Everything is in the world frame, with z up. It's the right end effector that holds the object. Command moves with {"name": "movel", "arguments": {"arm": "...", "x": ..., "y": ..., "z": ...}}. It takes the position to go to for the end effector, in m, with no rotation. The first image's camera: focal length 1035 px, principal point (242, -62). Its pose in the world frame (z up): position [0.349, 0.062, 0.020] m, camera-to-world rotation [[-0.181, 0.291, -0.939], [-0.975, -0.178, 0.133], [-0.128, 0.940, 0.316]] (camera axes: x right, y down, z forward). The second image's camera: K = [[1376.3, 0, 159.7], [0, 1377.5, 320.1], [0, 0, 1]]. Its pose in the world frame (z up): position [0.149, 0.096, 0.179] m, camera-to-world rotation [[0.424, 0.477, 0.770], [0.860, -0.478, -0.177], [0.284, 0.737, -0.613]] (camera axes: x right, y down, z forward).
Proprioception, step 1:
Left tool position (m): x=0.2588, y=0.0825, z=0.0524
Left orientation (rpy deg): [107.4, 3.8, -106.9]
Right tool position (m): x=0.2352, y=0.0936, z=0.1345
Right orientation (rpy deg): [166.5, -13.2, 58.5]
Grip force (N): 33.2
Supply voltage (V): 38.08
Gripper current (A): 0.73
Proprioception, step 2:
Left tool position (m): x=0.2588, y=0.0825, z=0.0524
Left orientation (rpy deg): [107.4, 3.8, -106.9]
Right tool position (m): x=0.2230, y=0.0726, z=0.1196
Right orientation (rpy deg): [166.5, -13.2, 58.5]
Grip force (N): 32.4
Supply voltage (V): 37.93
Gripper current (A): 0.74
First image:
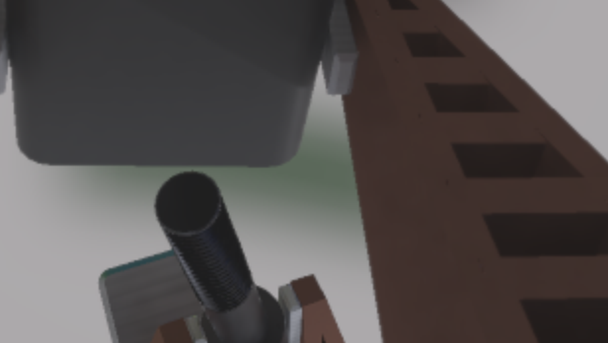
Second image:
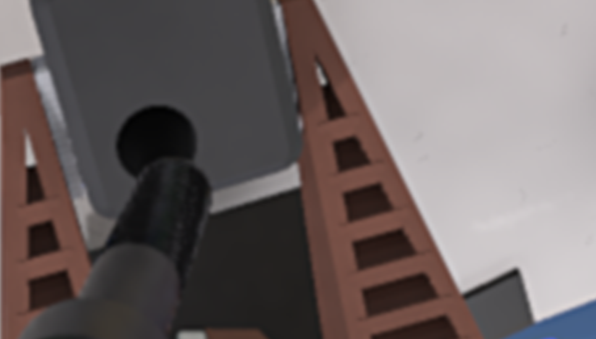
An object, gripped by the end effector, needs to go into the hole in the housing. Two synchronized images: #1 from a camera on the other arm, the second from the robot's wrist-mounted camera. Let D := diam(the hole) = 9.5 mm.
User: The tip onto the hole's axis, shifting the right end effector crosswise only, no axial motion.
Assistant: {"name": "movel", "arguments": {"arm": "right", "x": 0.2251, "y": 0.0723, "z": 0.1206}}
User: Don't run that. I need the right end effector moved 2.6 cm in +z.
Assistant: {"name": "movel", "arguments": {"arm": "right", "x": 0.2230, "y": 0.0726, "z": 0.1456}}
